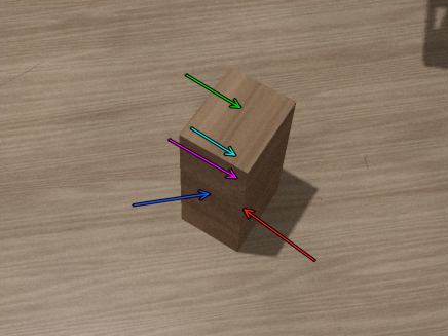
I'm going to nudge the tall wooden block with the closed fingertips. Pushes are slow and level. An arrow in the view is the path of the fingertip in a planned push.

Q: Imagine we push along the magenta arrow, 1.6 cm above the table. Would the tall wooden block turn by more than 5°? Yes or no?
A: Yes
